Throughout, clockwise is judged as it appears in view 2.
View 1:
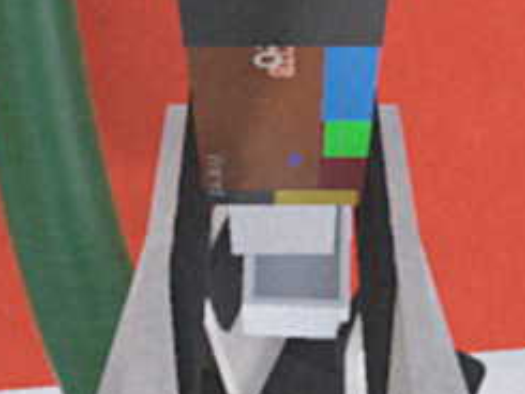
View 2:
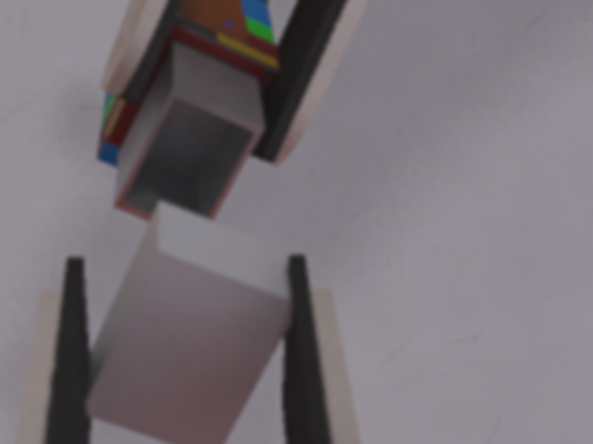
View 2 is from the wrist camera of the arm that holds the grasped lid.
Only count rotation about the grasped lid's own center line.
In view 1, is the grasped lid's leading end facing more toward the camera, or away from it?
toward
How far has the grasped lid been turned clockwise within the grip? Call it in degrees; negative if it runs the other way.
24
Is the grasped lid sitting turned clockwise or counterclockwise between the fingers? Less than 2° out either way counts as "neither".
clockwise
